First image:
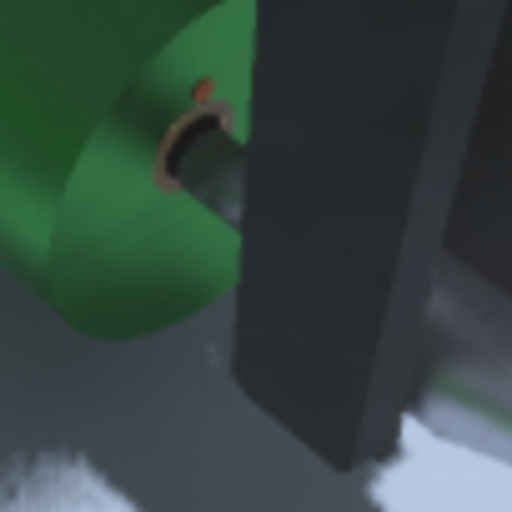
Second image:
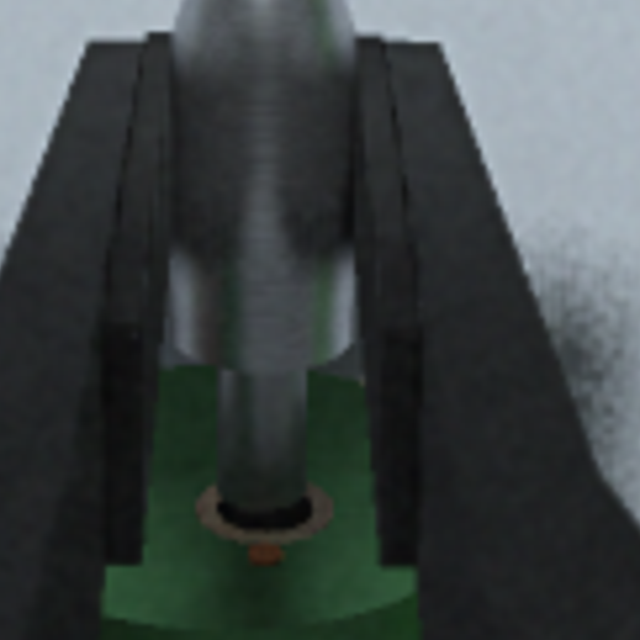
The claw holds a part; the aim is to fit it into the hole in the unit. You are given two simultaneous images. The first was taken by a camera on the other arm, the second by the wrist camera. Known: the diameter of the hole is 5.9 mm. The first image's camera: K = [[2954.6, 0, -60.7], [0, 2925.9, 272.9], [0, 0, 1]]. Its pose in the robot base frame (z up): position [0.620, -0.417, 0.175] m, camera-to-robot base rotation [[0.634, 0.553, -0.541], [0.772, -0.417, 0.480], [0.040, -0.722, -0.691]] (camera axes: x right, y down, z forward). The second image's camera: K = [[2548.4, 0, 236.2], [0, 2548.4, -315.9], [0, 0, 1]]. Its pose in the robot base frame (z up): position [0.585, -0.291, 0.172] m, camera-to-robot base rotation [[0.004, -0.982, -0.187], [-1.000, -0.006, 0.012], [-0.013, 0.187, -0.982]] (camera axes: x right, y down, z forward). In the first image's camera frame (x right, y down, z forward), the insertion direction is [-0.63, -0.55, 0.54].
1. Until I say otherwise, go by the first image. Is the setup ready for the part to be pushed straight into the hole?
No. Shift the part 1 mm towards the camera. Then slide it straight in.
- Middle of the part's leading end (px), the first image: (196, 153)
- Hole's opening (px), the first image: (193, 146)
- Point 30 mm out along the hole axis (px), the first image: (484, 370)
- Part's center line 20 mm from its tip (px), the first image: (384, 299)
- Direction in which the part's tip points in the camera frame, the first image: [-0.63, -0.55, 0.54]
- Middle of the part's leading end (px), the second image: (261, 499)
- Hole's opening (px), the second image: (265, 508)
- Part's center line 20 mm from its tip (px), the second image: (263, 191)
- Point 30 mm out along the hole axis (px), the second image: (268, 37)
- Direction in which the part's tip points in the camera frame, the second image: [0.00, 0.98, 0.19]
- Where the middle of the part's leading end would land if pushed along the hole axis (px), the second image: (261, 502)
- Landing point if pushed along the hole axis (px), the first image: (194, 152)

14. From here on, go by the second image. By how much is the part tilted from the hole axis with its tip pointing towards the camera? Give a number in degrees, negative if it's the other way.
0
